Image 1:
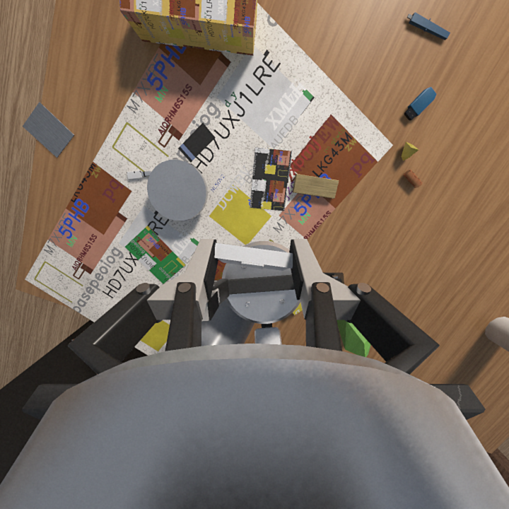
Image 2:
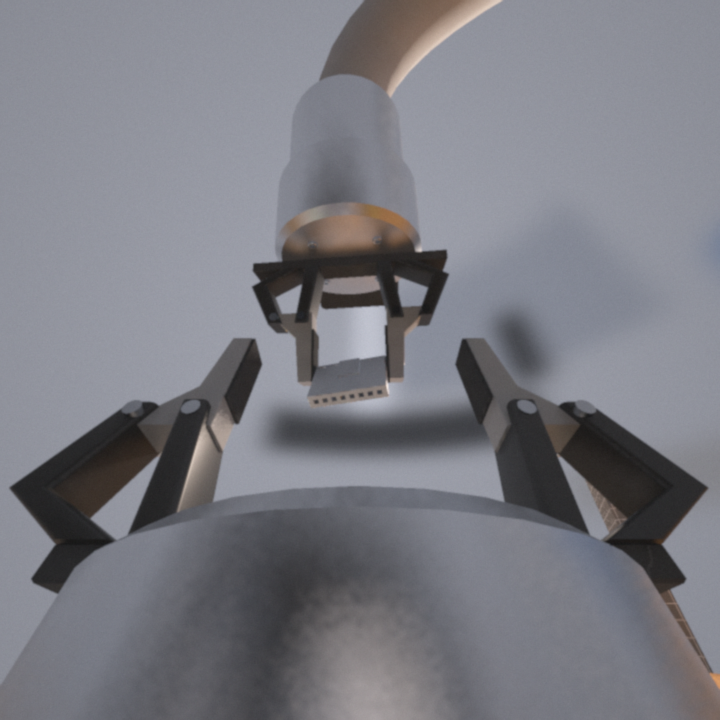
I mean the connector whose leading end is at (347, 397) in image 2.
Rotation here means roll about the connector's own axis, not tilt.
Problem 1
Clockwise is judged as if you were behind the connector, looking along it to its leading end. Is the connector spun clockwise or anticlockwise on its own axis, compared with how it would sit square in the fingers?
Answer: clockwise
